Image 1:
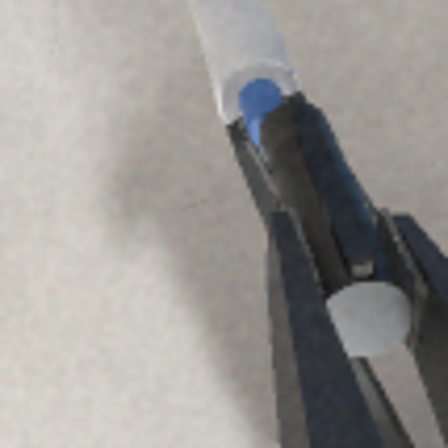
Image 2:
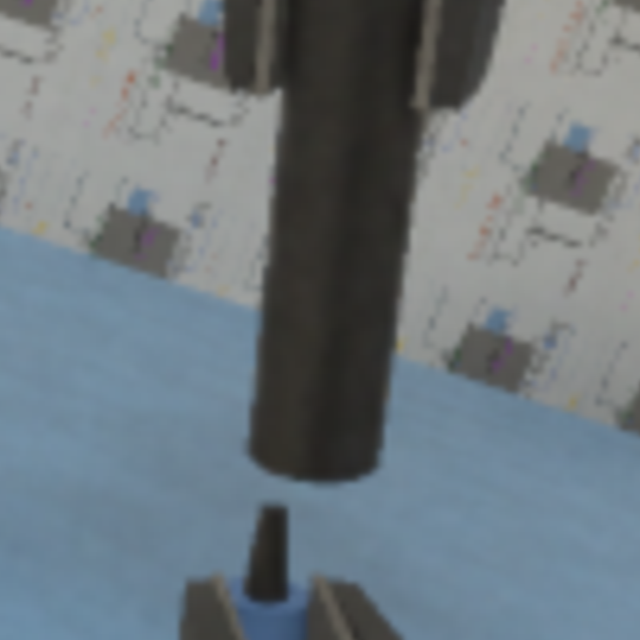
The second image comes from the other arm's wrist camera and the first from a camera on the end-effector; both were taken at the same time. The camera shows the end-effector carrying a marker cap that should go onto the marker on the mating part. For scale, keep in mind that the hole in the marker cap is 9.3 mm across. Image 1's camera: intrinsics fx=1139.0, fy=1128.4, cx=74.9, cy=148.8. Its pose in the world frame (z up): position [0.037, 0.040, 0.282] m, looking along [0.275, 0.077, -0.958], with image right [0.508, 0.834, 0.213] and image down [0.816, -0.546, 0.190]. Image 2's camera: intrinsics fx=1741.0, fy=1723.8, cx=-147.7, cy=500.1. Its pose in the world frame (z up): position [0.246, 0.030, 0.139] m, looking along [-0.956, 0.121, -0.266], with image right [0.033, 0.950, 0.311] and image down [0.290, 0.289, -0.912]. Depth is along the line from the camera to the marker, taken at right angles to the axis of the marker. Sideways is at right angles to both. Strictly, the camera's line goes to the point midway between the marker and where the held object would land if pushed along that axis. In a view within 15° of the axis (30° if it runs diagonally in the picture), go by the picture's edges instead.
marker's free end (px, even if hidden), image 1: (278, 151)
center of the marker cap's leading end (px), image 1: (293, 131)
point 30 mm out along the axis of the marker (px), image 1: (311, 248)
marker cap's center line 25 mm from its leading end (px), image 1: (324, 210)
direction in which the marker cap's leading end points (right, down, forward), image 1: [0.00, -0.46, 0.89]
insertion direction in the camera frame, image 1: [0.00, -0.46, 0.89]
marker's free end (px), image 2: (274, 508)
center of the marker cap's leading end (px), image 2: (312, 459)
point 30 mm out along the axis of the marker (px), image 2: (310, 162)
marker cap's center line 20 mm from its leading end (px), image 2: (337, 235)
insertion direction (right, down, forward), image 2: [0.01, 0.91, 0.41]
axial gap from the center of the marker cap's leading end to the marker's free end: 3.0 mm
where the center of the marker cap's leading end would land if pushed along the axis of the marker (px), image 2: (309, 491)
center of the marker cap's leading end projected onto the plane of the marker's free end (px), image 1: (290, 123)

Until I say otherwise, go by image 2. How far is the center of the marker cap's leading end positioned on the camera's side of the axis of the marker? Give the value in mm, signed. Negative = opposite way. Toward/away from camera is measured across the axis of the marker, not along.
-4.6

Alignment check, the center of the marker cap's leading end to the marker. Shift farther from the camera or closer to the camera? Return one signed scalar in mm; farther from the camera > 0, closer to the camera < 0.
-4.6

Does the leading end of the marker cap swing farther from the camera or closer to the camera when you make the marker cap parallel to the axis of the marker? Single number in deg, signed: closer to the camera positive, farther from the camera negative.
0
